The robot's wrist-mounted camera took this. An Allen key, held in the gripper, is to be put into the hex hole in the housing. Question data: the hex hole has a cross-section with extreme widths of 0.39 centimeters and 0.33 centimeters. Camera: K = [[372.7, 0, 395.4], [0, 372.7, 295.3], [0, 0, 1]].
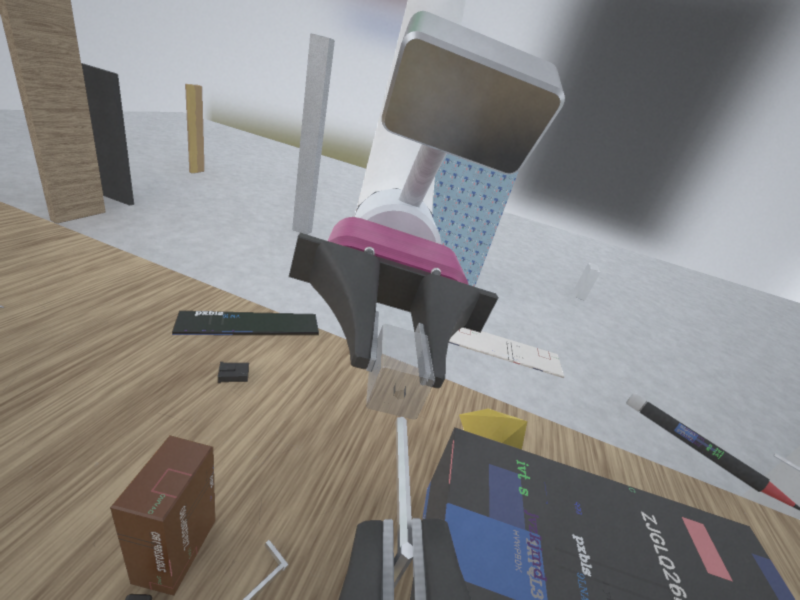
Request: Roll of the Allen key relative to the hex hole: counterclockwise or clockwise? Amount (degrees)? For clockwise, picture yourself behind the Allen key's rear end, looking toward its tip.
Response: Unclear from this view: probably between 13° clockwise and 18° counterclockwise. I'd look again from closer, or from another side.
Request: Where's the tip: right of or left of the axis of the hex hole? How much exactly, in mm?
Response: 0 mm
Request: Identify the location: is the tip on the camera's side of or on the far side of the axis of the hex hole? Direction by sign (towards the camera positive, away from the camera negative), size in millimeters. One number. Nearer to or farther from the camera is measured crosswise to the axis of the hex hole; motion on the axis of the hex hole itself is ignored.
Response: 0
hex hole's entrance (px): (399, 394)
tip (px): (401, 420)
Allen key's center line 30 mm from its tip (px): (404, 529)
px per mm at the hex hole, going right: 3.3
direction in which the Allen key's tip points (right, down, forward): [-0.01, -0.45, 0.89]
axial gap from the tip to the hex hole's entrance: 10 mm
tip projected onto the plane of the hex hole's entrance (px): (400, 395)
